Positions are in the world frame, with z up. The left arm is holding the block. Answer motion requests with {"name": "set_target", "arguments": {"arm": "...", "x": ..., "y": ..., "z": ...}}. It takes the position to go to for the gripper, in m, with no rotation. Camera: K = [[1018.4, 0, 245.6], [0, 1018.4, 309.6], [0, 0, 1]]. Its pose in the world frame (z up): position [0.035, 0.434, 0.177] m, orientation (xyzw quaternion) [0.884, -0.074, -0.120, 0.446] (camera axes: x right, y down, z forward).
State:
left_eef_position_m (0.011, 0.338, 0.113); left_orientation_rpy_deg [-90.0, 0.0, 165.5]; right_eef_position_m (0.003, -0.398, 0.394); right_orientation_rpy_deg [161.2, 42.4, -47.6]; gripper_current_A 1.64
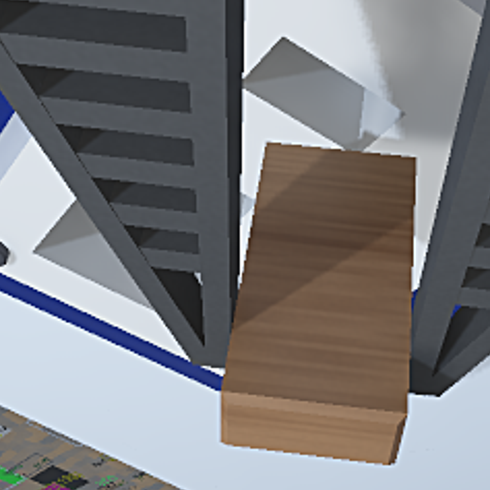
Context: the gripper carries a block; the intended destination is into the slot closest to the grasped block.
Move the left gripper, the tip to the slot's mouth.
{"name": "set_target", "arguments": {"arm": "left", "x": 0.008, "y": 0.341, "z": 0.102}}
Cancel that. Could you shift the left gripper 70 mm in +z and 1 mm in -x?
{"name": "set_target", "arguments": {"arm": "left", "x": 0.010, "y": 0.338, "z": 0.183}}
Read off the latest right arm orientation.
[161.2, 42.4, -47.6]
